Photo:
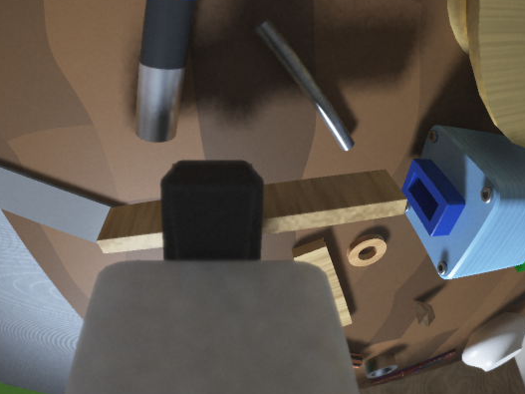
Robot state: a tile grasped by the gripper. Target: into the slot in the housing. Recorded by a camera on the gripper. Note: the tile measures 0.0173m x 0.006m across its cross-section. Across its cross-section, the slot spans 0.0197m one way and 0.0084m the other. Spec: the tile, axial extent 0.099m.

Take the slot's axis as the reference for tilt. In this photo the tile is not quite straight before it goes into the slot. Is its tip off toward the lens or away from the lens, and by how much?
Toward the lens, 5.8°
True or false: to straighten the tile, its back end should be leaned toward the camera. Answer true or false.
true
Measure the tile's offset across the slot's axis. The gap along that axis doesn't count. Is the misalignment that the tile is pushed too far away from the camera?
No
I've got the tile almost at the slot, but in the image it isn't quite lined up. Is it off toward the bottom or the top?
top
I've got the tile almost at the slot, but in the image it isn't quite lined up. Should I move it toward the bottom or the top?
bottom
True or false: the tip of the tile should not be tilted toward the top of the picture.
True
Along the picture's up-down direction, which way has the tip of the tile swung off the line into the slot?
Upward
